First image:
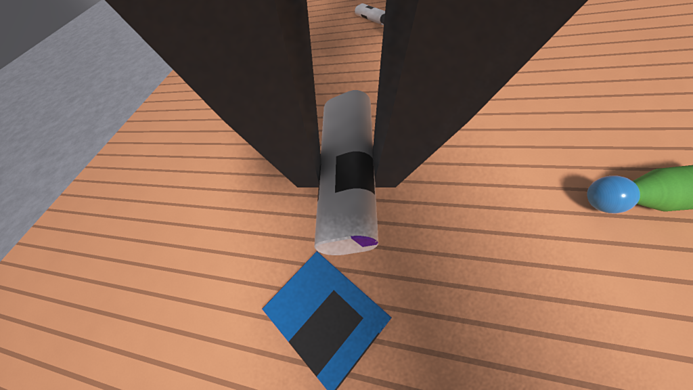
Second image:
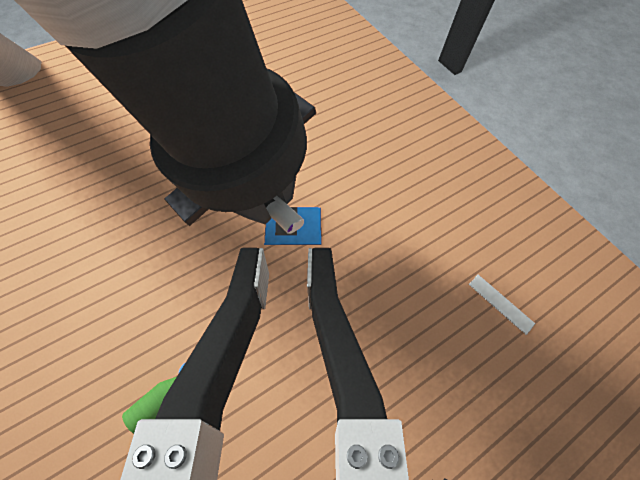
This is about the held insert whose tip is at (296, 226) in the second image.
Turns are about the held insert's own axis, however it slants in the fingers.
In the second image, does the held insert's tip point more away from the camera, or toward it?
Toward
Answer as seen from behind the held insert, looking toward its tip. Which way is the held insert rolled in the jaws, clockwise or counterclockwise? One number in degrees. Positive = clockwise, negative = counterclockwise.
-27
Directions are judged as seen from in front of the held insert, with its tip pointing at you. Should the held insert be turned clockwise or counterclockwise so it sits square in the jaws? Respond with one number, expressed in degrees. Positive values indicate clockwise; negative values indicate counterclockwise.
-27
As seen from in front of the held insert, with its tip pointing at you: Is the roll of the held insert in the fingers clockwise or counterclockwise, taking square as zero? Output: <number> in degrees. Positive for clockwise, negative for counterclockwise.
27
